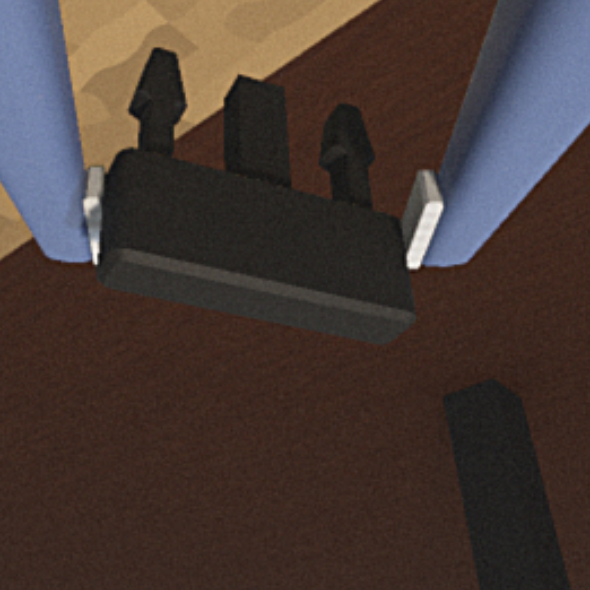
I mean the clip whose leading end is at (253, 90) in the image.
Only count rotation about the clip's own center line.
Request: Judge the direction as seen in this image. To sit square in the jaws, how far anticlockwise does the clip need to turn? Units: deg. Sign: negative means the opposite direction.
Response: 21
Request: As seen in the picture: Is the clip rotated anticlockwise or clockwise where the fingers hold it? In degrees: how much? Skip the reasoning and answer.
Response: Clockwise, 21°
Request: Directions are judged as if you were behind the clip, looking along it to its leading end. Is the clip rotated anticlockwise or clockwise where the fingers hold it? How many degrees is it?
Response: Clockwise, 21°
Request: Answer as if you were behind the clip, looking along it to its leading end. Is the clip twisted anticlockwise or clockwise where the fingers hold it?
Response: Clockwise
